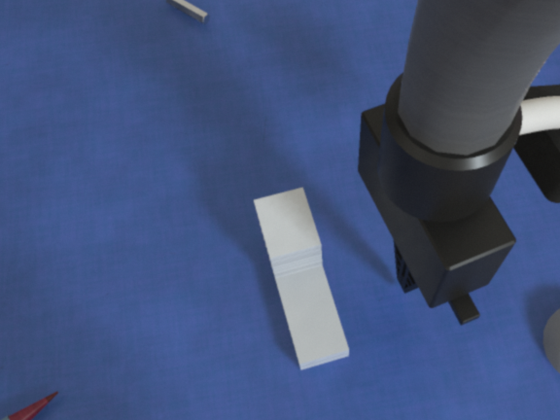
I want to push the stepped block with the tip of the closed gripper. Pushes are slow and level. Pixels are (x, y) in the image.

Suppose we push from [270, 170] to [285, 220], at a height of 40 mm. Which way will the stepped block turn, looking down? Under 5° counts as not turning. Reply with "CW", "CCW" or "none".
none
